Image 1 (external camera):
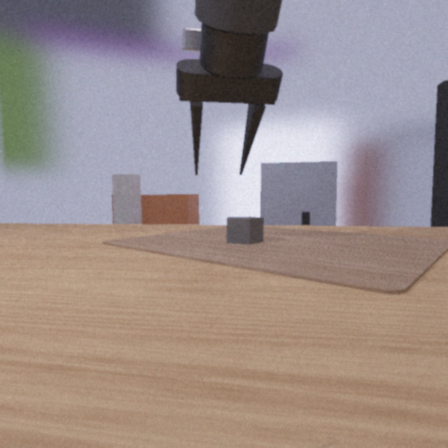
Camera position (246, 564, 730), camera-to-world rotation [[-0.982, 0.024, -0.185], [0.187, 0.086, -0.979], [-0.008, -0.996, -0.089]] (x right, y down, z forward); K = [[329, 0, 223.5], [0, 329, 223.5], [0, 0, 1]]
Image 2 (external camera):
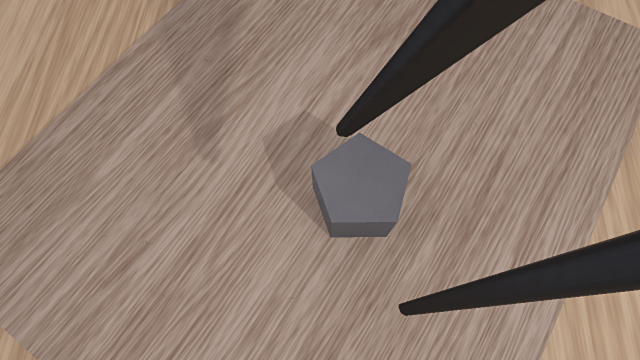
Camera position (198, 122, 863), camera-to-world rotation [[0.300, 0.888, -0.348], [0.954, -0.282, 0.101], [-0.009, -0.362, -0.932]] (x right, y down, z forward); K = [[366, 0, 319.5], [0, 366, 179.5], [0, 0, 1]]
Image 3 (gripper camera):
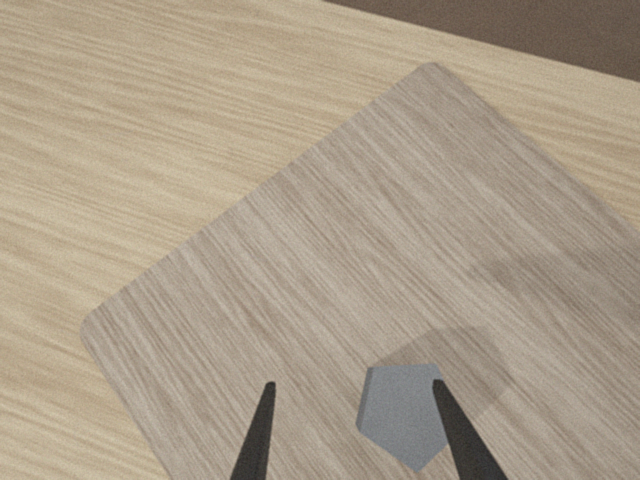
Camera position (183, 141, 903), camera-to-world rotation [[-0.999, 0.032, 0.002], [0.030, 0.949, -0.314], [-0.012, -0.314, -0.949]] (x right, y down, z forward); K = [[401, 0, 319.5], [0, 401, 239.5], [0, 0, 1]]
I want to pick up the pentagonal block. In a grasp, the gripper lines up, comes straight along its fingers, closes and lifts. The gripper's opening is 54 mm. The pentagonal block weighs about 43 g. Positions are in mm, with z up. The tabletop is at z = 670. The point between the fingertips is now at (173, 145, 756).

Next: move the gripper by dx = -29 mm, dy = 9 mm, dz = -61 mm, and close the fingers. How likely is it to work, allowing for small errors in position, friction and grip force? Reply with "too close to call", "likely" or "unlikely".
too close to call

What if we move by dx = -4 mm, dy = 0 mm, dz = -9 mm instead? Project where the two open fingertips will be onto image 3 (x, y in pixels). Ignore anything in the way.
(290, 385) and (437, 383)

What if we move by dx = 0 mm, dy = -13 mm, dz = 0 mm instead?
(276, 347) and (427, 344)

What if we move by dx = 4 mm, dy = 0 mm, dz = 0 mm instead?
(265, 387) and (421, 385)

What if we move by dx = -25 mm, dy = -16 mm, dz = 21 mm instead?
(349, 331) and (524, 328)
